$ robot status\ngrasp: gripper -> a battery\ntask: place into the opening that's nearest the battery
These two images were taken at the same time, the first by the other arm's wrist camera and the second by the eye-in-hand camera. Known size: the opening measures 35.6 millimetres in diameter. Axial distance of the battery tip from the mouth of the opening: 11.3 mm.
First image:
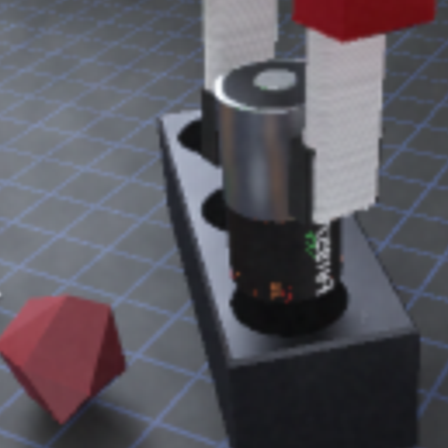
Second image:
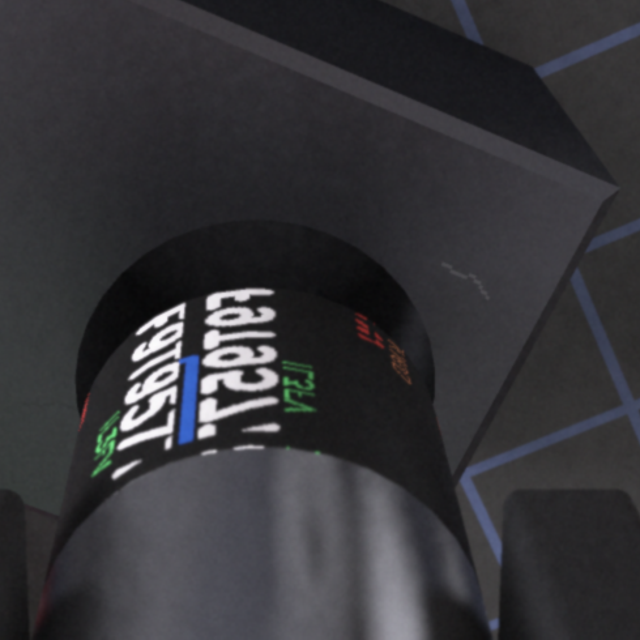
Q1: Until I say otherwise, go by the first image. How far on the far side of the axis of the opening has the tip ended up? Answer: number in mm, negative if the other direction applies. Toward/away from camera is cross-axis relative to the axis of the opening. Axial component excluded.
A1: -0.5
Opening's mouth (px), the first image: x=289, y=299
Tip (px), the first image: x=286, y=269
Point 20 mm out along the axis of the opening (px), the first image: x=286, y=244
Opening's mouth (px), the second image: x=255, y=387
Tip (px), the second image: x=258, y=451
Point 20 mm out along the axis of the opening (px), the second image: x=256, y=499
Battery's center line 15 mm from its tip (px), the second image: x=260, y=547
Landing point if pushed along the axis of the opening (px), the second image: x=258, y=391
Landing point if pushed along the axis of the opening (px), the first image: x=288, y=300
